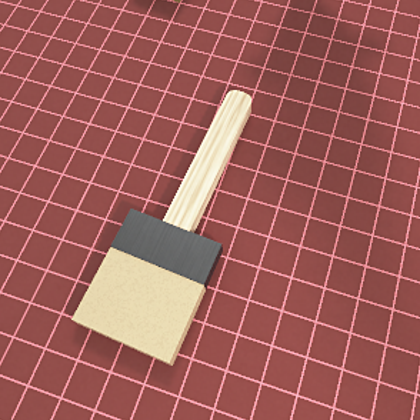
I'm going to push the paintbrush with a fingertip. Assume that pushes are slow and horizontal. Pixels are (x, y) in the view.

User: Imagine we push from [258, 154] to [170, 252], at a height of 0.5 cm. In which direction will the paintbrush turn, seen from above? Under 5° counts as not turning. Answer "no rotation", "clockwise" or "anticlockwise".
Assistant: no rotation
